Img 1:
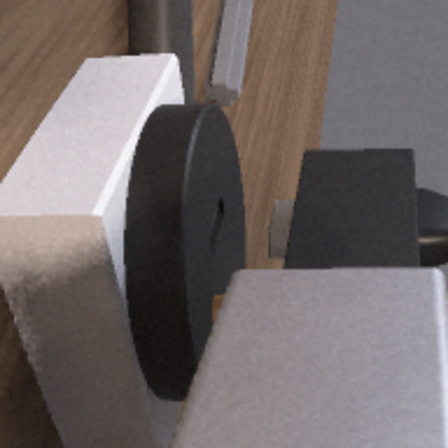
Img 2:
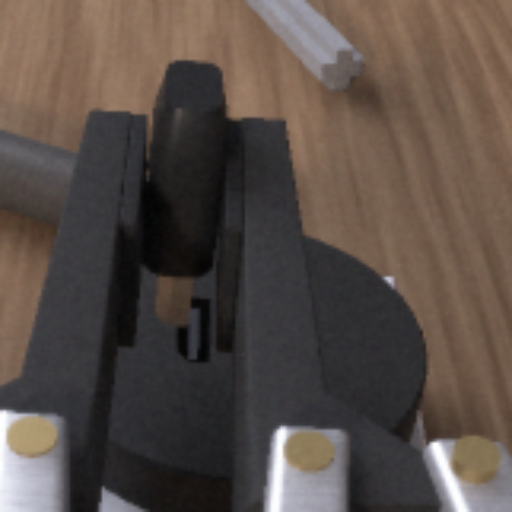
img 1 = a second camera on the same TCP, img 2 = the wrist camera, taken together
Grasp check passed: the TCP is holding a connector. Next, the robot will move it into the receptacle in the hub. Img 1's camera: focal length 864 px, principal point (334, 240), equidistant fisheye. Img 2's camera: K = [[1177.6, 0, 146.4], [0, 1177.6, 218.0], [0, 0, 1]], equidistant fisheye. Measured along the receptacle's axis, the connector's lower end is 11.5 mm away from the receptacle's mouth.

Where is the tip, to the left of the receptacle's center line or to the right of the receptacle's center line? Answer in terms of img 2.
Left

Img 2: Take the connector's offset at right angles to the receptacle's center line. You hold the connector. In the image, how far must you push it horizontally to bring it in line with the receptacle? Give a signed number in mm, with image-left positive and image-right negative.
-3.3 mm

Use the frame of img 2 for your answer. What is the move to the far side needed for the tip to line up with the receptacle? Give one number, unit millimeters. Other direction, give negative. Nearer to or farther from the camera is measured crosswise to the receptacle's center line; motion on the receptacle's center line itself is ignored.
5.9

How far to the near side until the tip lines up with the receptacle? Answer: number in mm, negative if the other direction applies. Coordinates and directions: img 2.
-5.9

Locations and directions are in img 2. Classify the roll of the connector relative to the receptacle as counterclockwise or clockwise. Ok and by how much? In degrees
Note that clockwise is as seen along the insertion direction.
0 degrees
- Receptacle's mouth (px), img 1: (217, 222)
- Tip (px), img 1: (272, 225)
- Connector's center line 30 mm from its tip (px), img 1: (441, 228)
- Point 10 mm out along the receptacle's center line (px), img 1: (269, 222)
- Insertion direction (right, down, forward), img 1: [-1.00, 0.01, 0.07]
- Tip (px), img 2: (172, 293)
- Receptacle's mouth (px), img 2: (193, 329)
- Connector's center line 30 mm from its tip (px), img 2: (191, 104)
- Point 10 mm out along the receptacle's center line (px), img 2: (197, 276)
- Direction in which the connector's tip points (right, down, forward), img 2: [-0.06, 0.81, 0.59]
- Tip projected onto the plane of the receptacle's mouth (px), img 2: (169, 354)
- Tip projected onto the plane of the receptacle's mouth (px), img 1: (209, 226)

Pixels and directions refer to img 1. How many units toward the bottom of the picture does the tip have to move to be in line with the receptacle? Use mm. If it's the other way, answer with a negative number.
-0.6

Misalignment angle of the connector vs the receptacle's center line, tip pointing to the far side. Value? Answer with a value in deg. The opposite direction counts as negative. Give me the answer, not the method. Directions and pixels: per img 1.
-1
